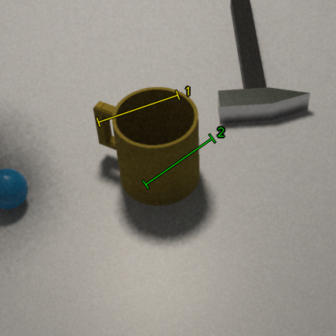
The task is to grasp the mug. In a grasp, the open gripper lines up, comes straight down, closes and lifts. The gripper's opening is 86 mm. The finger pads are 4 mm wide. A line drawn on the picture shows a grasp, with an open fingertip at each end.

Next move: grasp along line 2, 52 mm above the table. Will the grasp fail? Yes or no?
Yes
